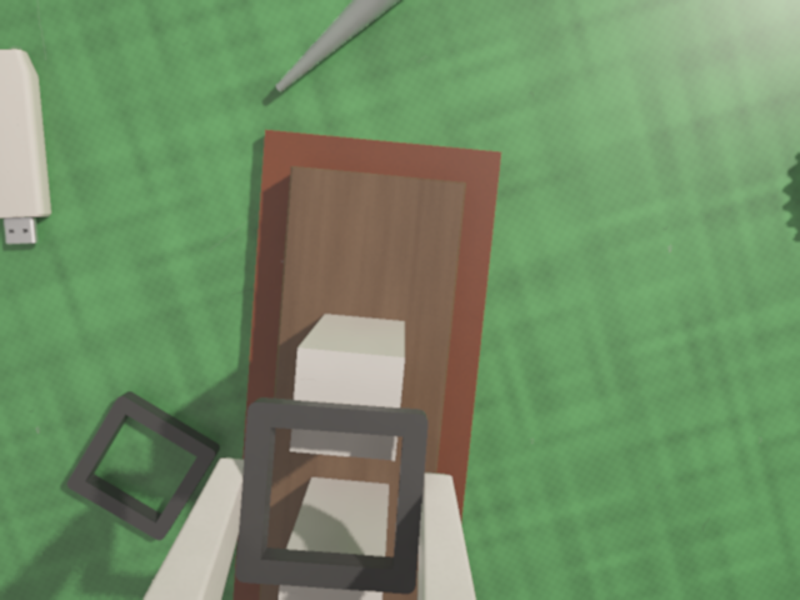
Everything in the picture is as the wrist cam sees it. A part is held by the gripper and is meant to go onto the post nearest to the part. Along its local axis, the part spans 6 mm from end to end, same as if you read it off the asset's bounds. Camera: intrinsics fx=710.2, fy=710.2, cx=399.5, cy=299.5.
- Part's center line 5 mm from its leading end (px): [332, 497]
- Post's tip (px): [346, 404]
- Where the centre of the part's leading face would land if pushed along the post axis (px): [339, 472]
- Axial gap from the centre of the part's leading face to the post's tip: 8.1 mm

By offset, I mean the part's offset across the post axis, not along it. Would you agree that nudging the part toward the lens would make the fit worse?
No

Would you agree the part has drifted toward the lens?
No
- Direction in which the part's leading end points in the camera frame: [0.00, 0.00, 1.00]

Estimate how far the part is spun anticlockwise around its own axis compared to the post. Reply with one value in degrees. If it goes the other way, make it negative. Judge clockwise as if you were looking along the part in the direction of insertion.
1

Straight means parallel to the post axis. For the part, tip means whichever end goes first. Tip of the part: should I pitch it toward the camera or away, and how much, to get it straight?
Toward, 6°

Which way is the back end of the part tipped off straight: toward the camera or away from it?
The back end is tipped toward the camera.
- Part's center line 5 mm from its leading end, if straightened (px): [332, 500]
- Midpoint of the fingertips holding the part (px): [336, 477]
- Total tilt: 7°
